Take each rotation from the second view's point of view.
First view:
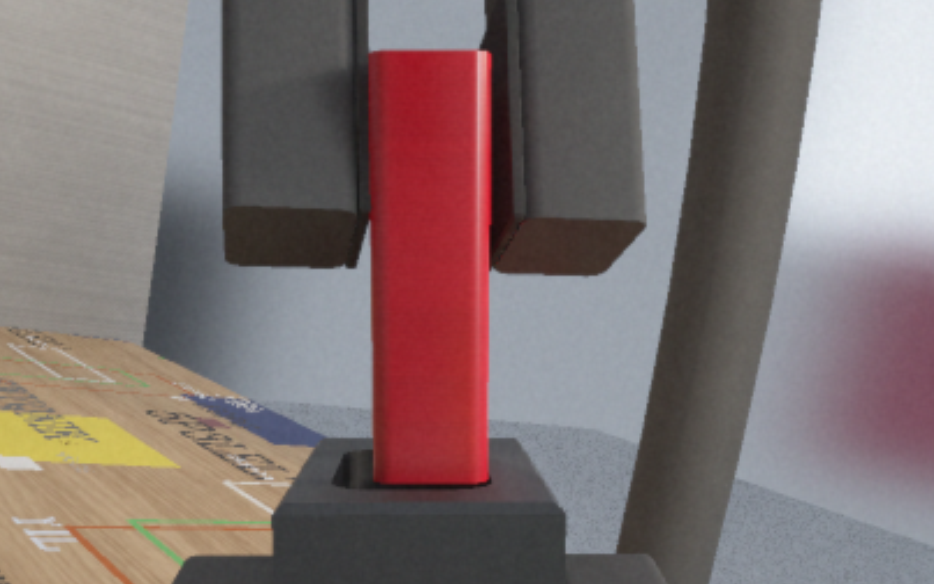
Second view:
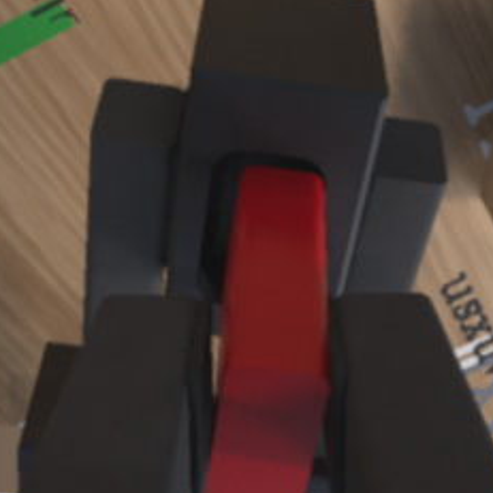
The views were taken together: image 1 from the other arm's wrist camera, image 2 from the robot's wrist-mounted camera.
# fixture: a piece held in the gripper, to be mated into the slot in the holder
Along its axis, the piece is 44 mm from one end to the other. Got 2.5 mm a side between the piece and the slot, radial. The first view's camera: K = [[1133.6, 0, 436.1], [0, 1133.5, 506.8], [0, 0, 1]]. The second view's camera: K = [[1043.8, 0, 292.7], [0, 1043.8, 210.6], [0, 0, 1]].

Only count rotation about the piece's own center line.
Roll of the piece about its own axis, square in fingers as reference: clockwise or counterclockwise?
Clockwise
